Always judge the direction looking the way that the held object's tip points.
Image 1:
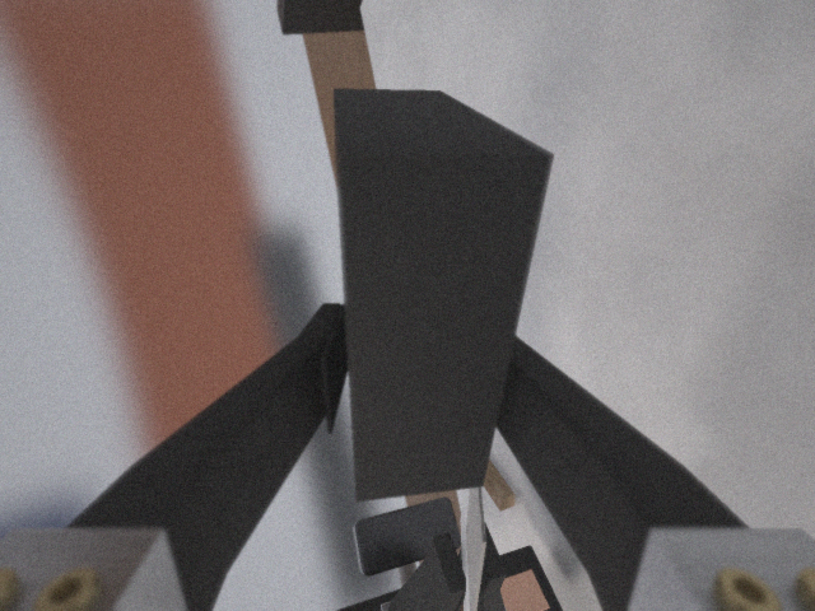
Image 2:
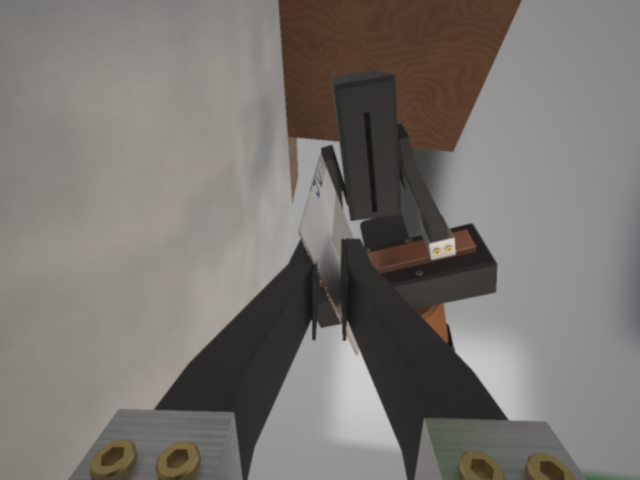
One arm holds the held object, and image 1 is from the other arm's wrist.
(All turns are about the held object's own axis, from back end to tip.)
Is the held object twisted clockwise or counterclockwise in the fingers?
counterclockwise
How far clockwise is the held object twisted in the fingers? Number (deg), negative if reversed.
-21.2
